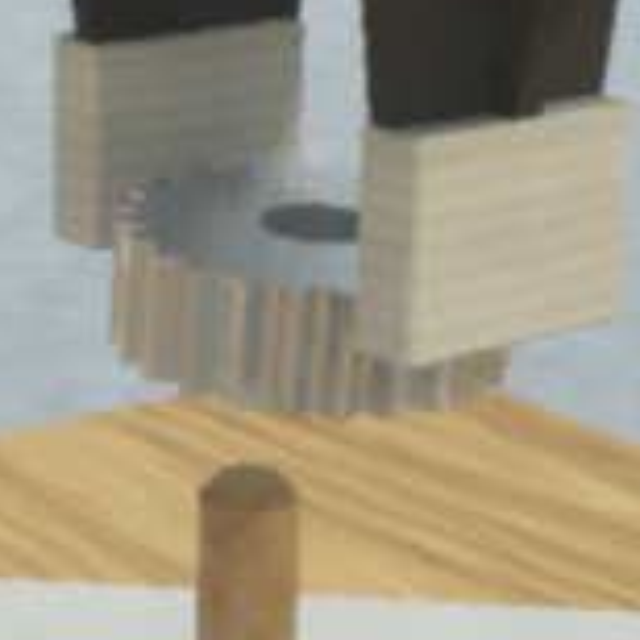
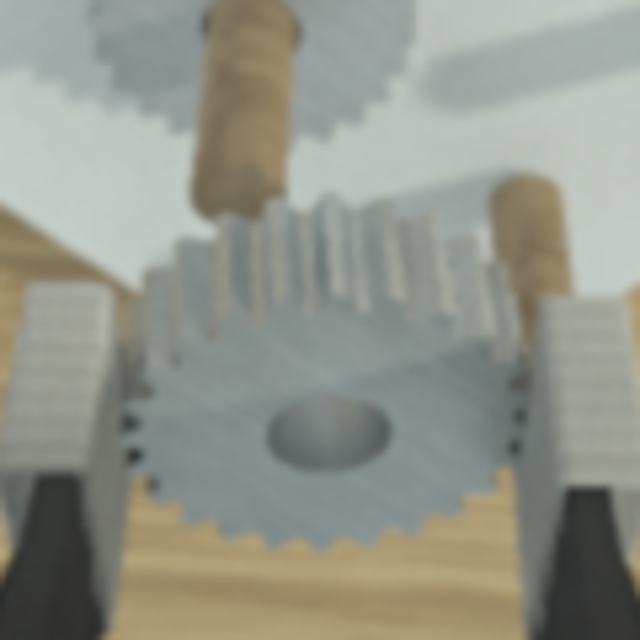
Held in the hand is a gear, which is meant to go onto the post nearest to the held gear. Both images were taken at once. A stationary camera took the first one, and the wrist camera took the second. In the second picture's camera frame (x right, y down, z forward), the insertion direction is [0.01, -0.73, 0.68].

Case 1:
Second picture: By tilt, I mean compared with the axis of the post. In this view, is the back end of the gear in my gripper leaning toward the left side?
No

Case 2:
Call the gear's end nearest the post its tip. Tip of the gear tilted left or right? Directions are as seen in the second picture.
Left

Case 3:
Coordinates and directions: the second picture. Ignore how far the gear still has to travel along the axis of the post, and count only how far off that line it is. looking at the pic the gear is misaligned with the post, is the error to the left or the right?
to the right

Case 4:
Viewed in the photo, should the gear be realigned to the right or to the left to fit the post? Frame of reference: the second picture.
Left

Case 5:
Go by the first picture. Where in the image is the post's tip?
(250, 474)

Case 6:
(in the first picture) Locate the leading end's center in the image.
(309, 344)

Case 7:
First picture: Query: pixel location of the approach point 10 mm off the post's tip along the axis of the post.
(252, 374)

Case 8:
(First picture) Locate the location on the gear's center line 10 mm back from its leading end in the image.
(317, 241)

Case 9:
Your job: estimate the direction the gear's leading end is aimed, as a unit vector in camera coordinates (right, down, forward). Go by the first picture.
[-0.08, 0.94, 0.32]

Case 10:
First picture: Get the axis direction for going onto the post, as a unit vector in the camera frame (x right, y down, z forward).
[-0.03, 0.96, 0.26]

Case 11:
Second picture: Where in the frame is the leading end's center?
(321, 334)

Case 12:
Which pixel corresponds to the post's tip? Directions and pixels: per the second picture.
(236, 211)

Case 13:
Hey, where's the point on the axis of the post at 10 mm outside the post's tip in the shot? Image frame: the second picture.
(230, 285)

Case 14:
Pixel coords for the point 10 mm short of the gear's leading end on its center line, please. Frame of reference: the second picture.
(327, 419)

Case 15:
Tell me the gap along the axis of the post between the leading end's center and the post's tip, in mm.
15.4

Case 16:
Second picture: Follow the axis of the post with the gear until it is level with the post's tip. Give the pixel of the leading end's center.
(324, 217)

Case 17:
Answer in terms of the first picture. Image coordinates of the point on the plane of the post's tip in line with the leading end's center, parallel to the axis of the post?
(304, 502)
